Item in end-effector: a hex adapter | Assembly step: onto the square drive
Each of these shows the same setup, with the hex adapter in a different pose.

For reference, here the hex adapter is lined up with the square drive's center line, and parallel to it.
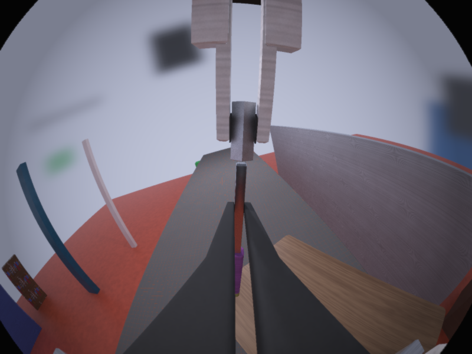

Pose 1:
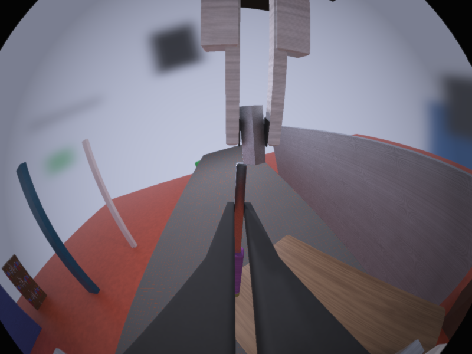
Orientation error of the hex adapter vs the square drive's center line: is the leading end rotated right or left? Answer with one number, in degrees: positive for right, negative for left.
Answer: 7
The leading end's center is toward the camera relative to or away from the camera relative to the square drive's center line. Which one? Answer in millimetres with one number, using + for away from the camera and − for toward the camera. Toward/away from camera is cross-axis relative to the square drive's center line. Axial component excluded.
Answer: 1

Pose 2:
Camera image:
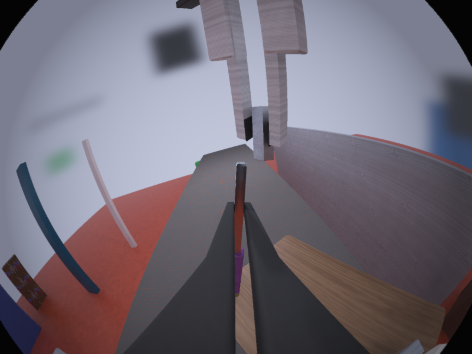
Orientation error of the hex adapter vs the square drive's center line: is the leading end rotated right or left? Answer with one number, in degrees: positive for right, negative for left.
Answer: 5
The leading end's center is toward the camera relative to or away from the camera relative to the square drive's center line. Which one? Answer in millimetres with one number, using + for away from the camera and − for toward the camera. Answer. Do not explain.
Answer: 10

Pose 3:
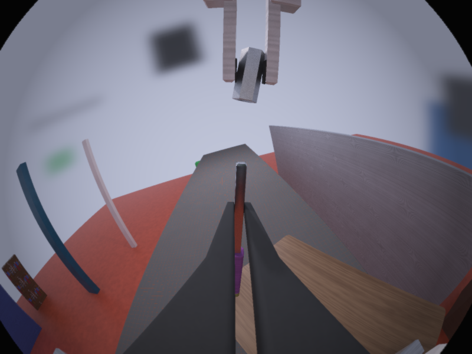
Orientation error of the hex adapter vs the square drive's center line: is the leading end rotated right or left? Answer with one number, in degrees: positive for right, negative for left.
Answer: -8
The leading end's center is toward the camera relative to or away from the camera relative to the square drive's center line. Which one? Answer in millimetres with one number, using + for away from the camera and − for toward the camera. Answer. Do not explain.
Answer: 6

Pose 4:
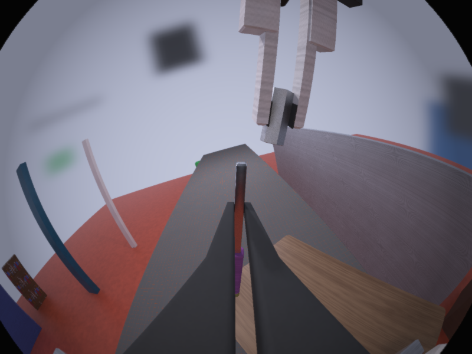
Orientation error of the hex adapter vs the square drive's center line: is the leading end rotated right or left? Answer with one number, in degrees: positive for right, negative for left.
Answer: -8
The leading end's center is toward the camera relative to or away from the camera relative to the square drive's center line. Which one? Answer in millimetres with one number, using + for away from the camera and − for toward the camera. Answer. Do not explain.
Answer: 6

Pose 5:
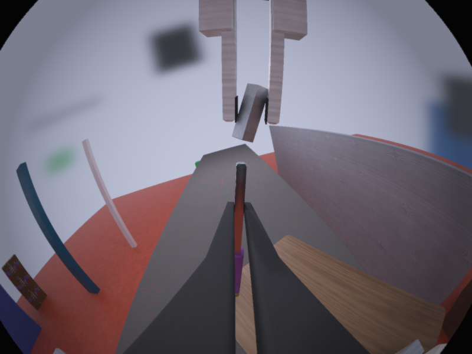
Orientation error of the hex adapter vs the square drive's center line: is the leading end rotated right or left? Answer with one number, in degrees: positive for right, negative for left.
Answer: -14
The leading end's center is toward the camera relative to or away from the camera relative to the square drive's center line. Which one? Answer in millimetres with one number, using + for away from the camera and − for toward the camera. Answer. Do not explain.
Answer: 4

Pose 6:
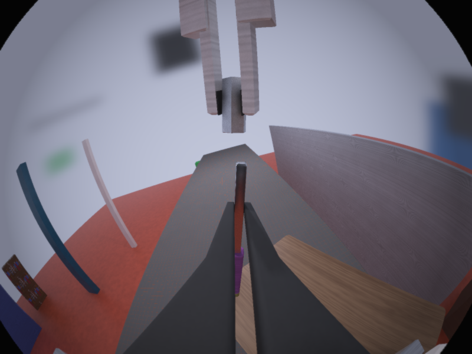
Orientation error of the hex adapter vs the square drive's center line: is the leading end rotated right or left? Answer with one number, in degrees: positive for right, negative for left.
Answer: 1
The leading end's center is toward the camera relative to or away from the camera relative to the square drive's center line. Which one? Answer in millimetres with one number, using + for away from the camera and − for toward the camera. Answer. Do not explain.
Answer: 6

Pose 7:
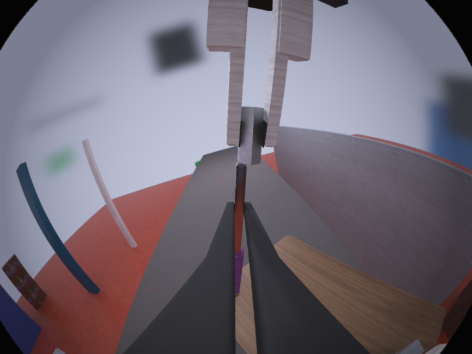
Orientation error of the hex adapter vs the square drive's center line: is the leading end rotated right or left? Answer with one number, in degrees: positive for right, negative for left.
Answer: 0
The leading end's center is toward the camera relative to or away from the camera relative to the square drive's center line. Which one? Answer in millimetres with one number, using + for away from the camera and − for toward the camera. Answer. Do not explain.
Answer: 2
